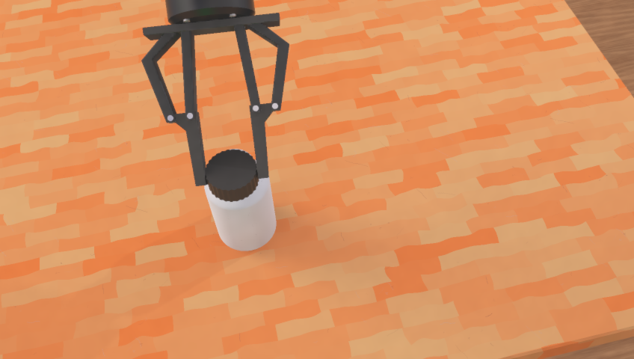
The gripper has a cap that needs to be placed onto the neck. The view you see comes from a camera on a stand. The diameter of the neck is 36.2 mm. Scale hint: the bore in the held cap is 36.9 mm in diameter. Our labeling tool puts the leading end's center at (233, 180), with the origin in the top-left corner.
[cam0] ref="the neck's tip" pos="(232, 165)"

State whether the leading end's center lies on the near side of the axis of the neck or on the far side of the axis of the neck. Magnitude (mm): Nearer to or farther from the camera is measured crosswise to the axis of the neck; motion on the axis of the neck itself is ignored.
near side, 17.4 mm
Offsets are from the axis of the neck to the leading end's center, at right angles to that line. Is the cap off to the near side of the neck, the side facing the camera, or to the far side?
near
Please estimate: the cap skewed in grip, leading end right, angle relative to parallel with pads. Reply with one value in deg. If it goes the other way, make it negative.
0
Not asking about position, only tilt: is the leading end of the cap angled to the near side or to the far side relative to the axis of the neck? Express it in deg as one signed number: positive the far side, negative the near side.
-2
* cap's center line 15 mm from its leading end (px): (231, 169)
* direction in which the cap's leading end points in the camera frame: [0.04, 0.59, 0.81]
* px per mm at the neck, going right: 1.2
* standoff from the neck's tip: 3.3 mm
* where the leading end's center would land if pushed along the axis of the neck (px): (234, 183)
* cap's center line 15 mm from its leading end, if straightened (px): (231, 170)
